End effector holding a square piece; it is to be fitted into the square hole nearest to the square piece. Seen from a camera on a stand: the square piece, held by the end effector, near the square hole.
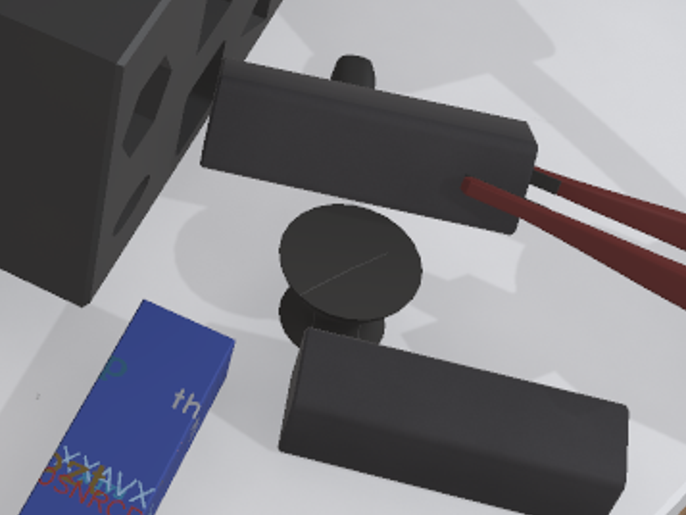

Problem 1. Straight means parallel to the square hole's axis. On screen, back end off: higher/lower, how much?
Higher, 11.1°
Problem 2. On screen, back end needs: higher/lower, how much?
Lower, 11.1°
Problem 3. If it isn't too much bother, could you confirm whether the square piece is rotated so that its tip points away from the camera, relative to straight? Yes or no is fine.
No
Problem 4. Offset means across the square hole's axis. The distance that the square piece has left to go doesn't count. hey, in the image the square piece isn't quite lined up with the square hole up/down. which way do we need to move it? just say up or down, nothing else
up
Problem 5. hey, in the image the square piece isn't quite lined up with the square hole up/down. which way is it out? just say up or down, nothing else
down
